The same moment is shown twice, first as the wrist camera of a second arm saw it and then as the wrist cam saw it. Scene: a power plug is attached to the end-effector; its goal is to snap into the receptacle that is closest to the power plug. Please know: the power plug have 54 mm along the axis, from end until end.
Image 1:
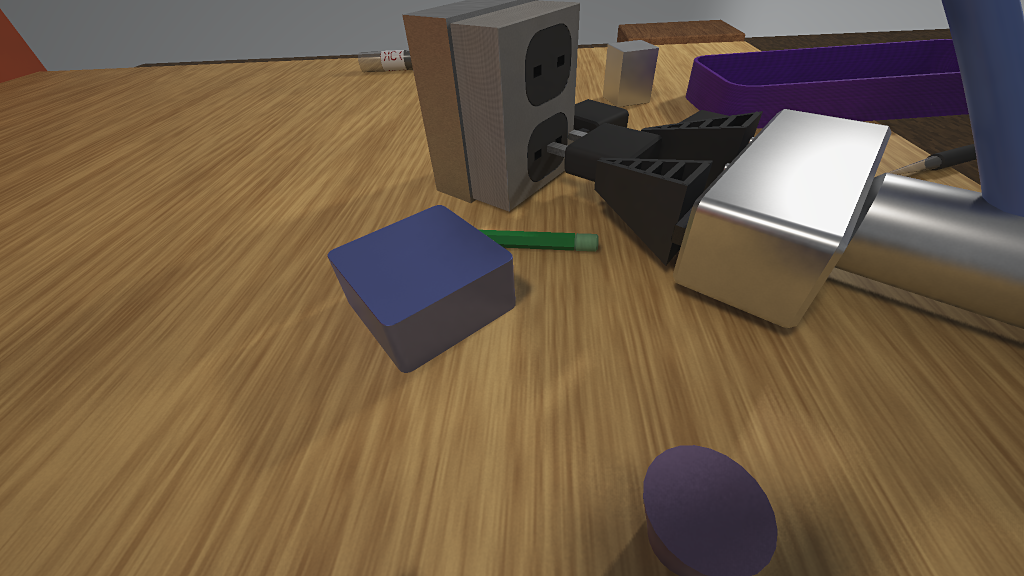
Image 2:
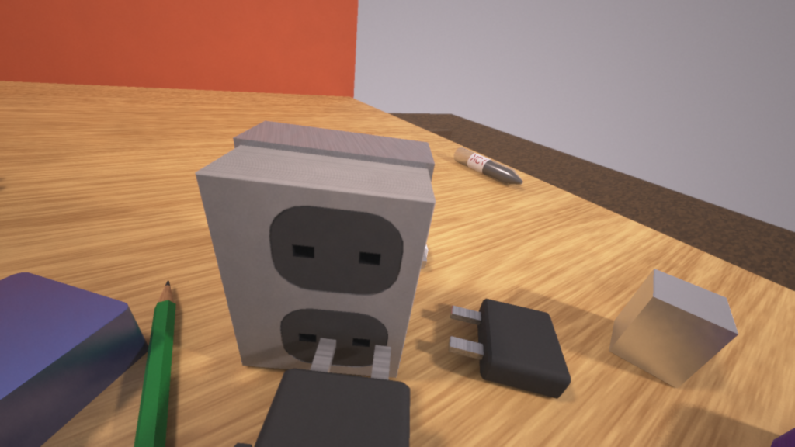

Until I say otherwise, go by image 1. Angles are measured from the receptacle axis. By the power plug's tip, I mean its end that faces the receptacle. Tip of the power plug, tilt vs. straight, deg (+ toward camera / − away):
-2°

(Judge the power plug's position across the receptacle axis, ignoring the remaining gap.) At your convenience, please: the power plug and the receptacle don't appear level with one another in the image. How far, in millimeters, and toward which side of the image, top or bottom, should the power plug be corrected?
Toward the bottom, 5.6 mm

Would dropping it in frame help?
Yes

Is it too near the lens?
No

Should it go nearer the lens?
Yes
